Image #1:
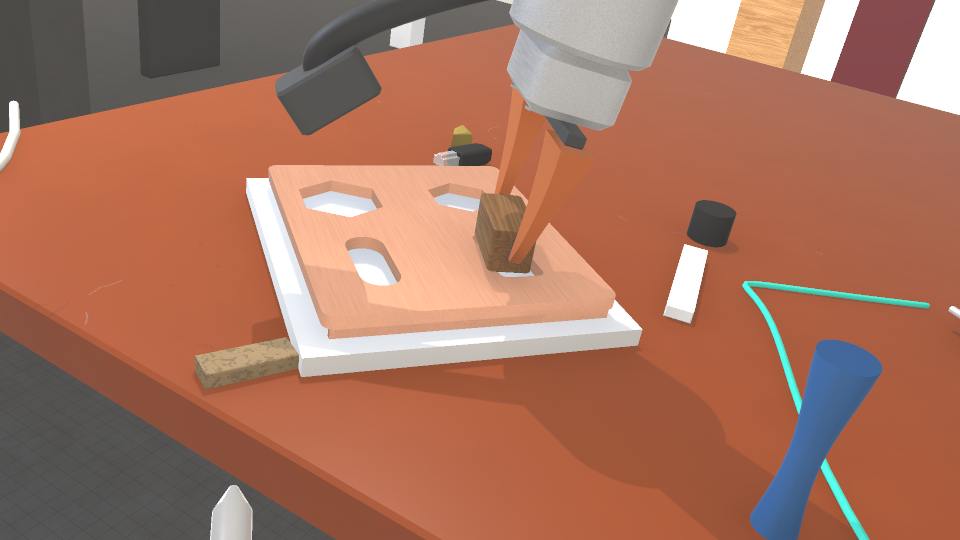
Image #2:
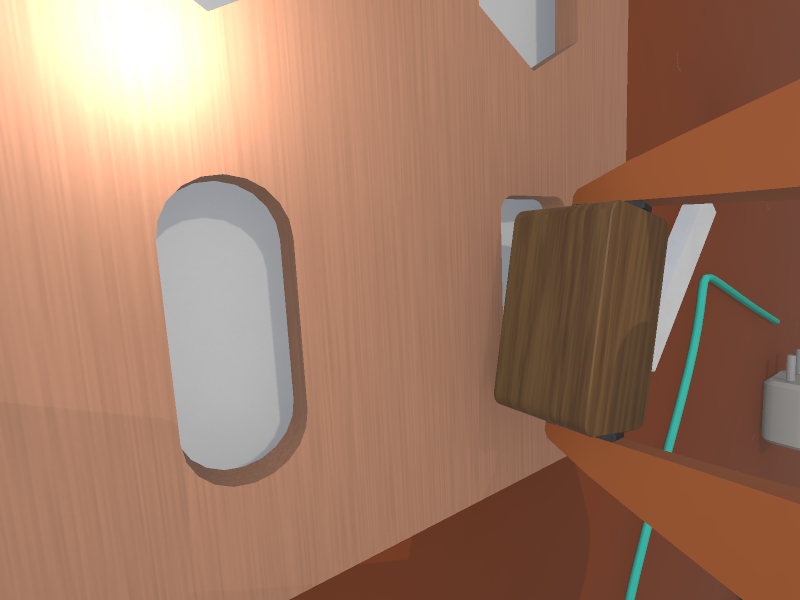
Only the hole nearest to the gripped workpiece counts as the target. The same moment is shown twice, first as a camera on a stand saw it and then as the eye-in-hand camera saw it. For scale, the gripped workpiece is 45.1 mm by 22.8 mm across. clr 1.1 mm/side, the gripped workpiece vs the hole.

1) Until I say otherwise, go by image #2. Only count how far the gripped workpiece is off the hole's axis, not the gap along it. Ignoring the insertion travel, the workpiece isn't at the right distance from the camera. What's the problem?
It's too close to the camera.
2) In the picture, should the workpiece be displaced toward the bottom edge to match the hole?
No
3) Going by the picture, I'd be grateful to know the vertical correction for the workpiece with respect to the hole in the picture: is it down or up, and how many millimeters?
Up, 5 mm
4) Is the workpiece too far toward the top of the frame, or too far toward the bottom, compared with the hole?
Too far toward the bottom
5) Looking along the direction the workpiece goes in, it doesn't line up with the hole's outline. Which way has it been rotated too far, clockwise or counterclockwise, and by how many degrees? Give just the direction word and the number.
clockwise 11.6
